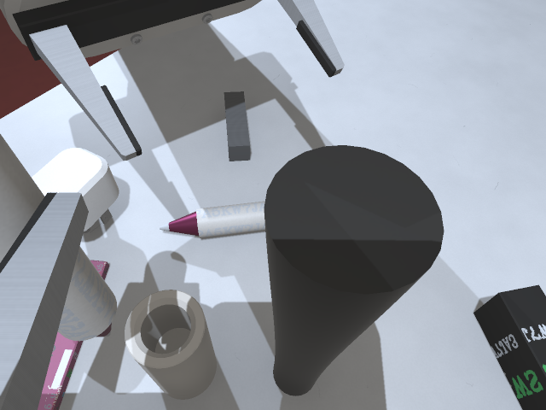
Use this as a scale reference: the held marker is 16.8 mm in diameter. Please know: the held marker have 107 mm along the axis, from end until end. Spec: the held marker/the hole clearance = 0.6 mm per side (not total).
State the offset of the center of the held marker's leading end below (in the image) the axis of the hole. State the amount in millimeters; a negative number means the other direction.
6
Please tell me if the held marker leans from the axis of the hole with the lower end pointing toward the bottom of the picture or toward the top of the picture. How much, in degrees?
up, 0.8°
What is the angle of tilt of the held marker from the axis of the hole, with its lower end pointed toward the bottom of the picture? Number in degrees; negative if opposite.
-0.8
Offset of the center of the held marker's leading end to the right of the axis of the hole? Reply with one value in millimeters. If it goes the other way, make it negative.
-16
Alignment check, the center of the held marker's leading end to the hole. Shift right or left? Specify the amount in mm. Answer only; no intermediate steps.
right, 16 mm
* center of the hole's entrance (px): [165, 326]
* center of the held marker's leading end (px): [107, 334]
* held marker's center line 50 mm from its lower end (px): [44, 266]
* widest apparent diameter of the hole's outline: 54 px
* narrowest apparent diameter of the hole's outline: 47 px
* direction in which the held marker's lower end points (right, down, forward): [-0.05, 0.57, 0.82]
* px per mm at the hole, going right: 2.8
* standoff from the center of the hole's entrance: 9 mm
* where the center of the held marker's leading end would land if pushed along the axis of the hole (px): [115, 342]
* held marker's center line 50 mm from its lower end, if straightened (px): [43, 263]
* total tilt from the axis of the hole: 0.9°
